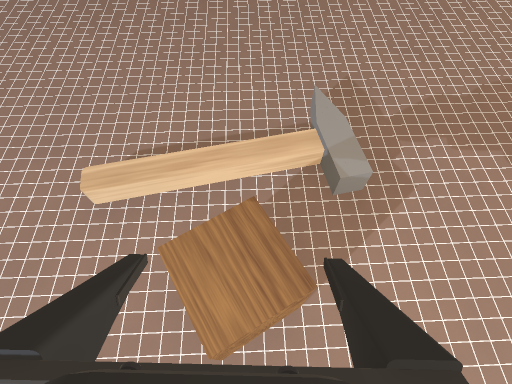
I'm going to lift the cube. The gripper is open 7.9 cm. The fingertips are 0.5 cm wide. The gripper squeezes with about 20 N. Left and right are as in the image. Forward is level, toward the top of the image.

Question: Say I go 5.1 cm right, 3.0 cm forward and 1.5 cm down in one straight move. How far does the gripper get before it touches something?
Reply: All the way
